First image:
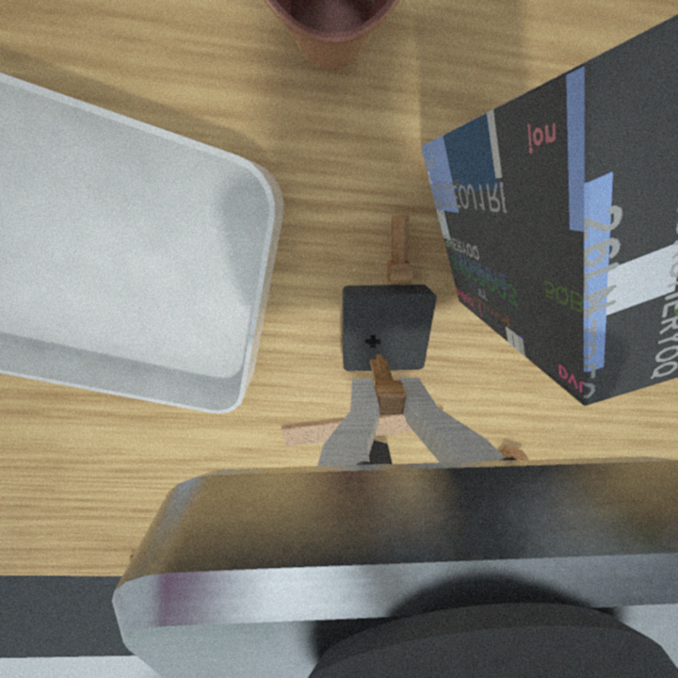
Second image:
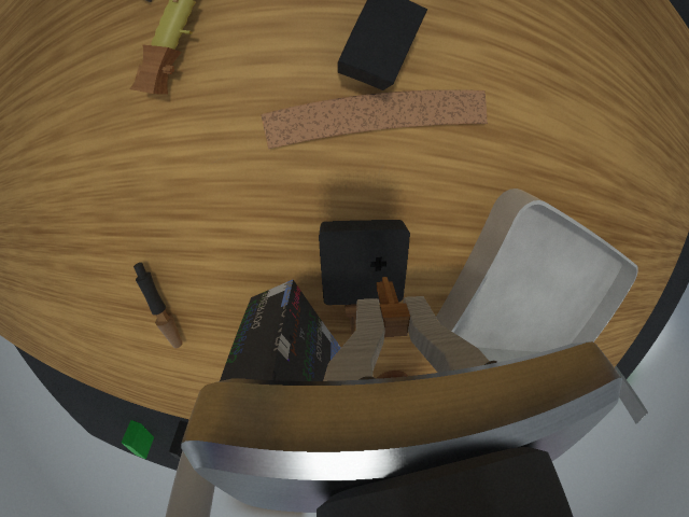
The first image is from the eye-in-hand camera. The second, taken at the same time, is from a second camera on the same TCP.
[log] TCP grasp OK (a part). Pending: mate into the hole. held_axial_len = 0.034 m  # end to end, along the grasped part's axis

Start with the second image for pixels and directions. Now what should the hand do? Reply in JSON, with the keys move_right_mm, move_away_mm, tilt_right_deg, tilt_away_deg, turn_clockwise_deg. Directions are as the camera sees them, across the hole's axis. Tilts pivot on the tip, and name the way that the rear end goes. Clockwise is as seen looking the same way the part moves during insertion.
{"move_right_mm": -0.2, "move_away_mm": 0.1, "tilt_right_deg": 0, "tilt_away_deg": 0, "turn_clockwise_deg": 0}
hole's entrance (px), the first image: [372, 341]
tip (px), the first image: [378, 361]
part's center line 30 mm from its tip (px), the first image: [389, 399]
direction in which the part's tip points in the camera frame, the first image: [-0.03, -0.48, 0.88]
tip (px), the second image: [384, 283]
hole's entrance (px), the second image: [378, 264]
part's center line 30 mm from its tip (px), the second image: [394, 322]
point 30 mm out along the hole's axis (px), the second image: [386, 294]
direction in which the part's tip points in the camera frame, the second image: [-0.03, -0.48, 0.88]
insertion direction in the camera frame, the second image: [-0.03, -0.48, 0.88]
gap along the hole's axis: 20.6 mm
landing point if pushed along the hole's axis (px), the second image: [378, 264]
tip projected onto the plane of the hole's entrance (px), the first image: [372, 341]
